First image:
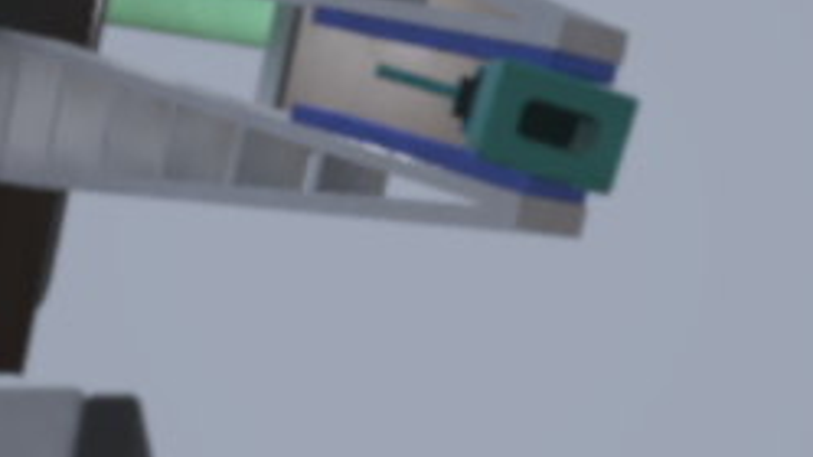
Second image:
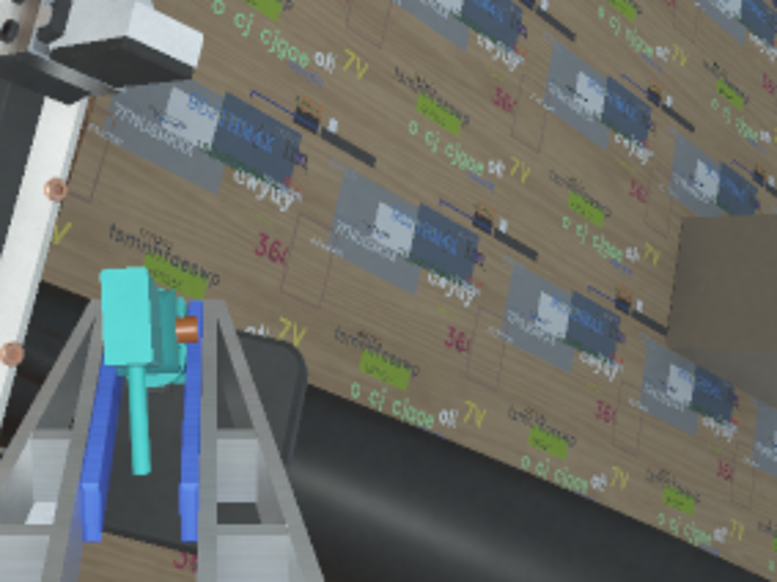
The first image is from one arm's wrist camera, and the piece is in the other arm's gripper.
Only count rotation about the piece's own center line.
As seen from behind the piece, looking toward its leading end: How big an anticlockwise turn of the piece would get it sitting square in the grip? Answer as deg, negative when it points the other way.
-4
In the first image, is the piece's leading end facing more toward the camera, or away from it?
toward
